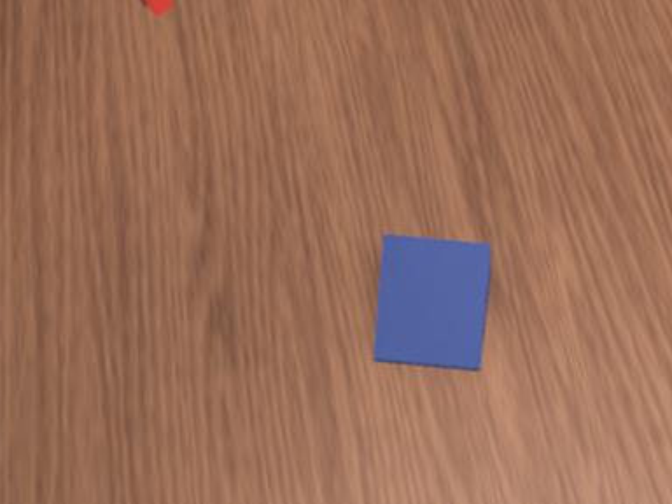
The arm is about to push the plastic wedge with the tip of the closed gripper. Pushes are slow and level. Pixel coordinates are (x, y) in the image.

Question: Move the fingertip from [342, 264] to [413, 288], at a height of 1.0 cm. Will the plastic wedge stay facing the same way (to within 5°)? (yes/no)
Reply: yes
